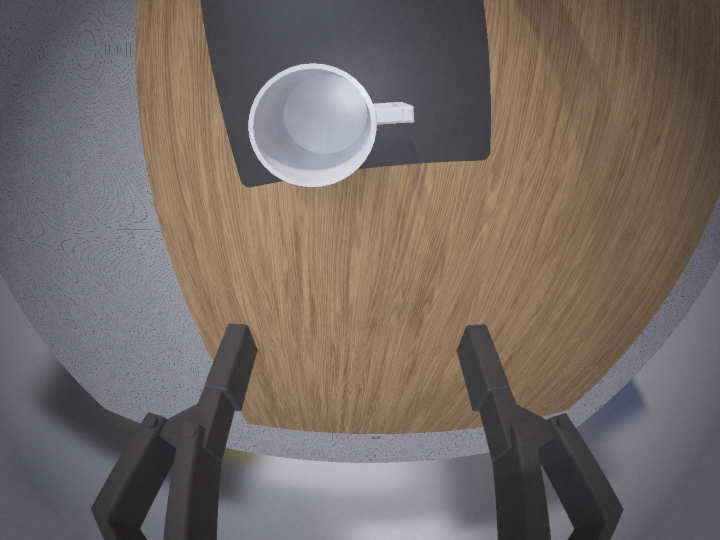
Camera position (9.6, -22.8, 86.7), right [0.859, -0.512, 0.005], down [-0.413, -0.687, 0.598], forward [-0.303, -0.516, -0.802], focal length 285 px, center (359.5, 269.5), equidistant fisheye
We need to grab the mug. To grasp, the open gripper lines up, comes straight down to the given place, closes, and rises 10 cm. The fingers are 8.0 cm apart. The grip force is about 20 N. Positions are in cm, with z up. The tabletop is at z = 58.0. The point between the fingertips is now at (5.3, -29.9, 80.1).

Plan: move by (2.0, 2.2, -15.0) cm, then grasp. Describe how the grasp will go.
It's held firmly, and lifts cleanly.

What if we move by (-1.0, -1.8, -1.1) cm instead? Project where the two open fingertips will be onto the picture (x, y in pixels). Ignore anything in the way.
(273, 348) and (446, 348)

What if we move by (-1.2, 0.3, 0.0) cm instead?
(228, 342) and (428, 346)

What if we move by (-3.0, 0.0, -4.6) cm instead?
(238, 290) and (383, 292)

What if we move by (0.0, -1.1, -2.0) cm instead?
(282, 319) and (456, 318)

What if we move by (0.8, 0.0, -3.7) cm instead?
(285, 272) and (455, 272)

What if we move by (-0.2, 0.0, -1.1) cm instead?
(256, 319) and (449, 320)

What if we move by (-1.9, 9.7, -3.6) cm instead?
(120, 147) and (283, 115)

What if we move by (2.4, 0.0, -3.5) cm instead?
(312, 260) and (486, 261)
